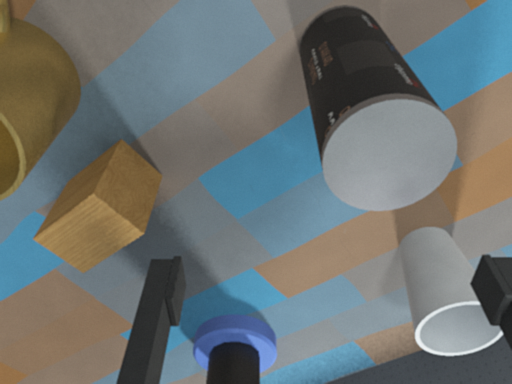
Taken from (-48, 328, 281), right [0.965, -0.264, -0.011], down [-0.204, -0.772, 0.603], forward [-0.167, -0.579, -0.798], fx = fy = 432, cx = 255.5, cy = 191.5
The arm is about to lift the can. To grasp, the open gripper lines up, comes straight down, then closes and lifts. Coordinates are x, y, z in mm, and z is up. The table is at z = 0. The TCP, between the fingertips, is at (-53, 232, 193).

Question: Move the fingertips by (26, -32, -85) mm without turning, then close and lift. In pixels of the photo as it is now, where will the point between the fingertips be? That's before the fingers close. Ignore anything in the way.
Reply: (371, 173)

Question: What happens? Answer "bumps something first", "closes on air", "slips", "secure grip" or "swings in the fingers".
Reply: slips

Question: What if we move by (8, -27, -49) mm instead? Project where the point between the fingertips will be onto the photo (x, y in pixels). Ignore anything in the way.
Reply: (345, 222)

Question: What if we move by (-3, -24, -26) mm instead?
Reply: (322, 260)

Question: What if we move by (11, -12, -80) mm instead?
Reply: (335, 150)

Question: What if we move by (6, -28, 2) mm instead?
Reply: (361, 328)

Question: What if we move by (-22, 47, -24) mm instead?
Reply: (213, 108)

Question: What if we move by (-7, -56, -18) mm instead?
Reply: (329, 331)

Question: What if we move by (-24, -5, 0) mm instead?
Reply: (253, 294)

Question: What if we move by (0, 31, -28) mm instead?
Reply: (300, 132)
